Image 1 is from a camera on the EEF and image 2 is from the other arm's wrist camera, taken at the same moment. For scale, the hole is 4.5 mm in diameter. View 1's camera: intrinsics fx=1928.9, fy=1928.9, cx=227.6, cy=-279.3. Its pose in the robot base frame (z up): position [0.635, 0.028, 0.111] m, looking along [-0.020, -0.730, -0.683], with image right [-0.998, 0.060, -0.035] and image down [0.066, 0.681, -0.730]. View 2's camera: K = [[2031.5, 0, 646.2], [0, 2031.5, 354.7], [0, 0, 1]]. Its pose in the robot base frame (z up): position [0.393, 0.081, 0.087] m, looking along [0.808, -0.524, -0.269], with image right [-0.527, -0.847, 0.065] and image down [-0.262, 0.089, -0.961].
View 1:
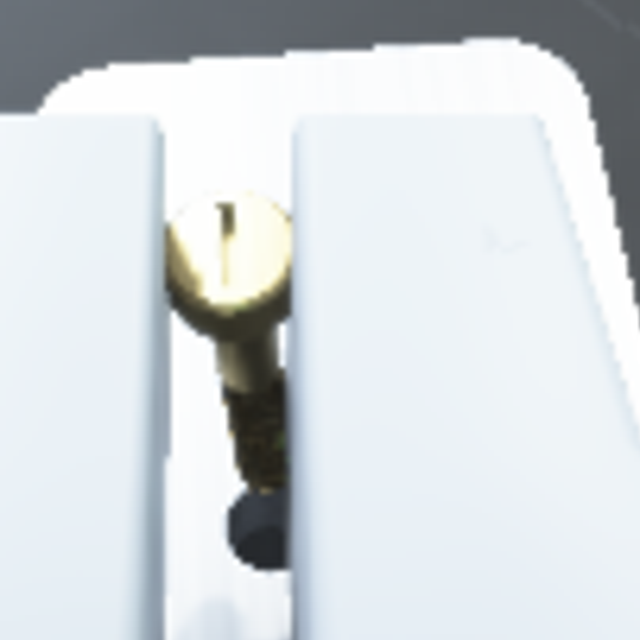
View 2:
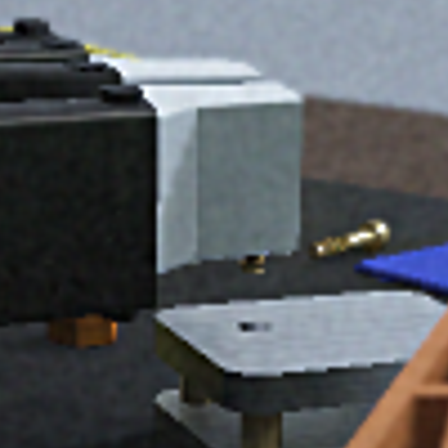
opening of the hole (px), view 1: [269, 526]
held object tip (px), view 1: [266, 464]
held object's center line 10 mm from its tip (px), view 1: [247, 355]
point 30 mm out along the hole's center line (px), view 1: [254, 185]
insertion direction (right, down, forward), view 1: [0.03, 0.73, 0.68]
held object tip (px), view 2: [251, 271]
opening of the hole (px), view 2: [253, 326]
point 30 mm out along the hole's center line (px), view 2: [257, 96]
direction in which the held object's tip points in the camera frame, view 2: [-0.04, 0.98, 0.21]
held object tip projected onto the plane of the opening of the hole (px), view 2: [251, 327]
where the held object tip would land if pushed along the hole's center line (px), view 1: [269, 533]
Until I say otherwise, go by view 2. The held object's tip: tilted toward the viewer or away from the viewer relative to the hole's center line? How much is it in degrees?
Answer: Can't tell exactly from this view: somewhere between 27.0 degrees toward and 20.0 degrees away. I'd look again from closer, or from another side.
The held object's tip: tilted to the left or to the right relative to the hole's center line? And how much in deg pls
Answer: Hard to tell from this view: probably between 12.0 degrees left and 35.0 degrees right. A closer look or another angle would help.
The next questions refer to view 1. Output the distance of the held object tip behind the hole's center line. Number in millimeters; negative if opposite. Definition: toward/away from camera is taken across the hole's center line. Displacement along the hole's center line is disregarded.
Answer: -0.3
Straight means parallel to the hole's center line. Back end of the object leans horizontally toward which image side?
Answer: Left
